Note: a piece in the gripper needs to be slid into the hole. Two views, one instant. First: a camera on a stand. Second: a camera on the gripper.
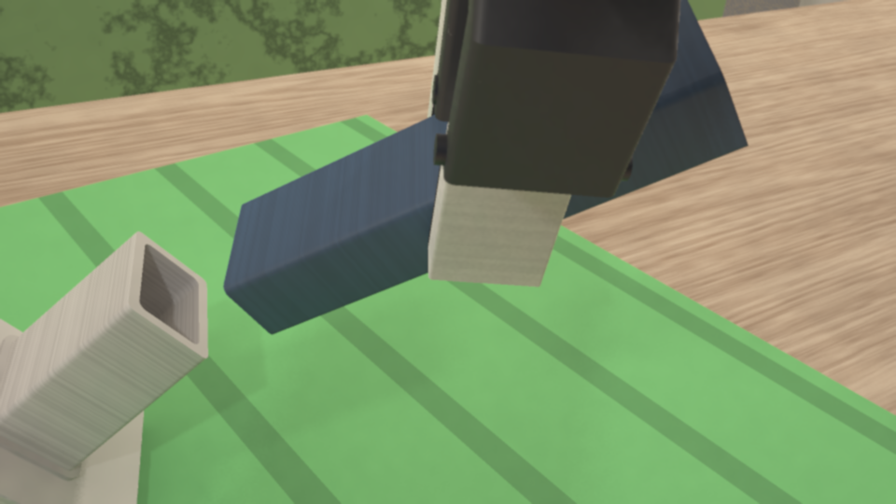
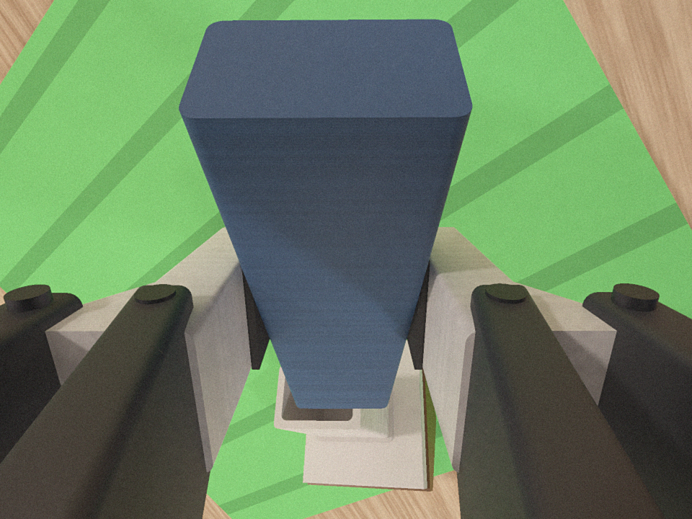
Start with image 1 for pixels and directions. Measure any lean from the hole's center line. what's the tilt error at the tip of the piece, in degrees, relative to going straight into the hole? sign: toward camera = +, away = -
-12°
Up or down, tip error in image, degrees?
Up 14°
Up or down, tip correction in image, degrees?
Down 14°
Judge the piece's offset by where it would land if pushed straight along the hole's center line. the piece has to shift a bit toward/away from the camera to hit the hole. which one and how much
away, 16.6 mm
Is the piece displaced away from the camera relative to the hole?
No
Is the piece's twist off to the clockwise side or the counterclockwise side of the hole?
counterclockwise
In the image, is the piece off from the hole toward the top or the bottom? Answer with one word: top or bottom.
bottom
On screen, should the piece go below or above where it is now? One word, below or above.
above
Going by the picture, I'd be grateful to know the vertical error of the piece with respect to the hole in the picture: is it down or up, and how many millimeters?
Down, 8.6 mm
